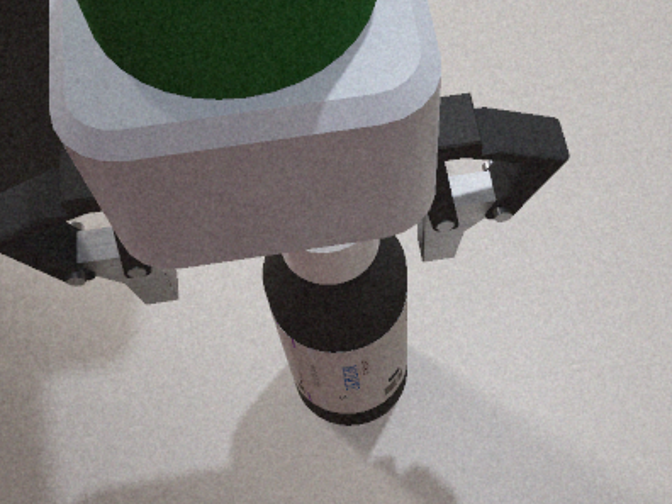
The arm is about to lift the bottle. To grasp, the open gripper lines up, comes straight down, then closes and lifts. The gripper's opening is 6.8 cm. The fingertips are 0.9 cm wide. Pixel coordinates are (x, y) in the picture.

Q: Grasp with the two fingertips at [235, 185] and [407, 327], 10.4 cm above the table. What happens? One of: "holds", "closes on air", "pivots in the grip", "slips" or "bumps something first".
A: holds
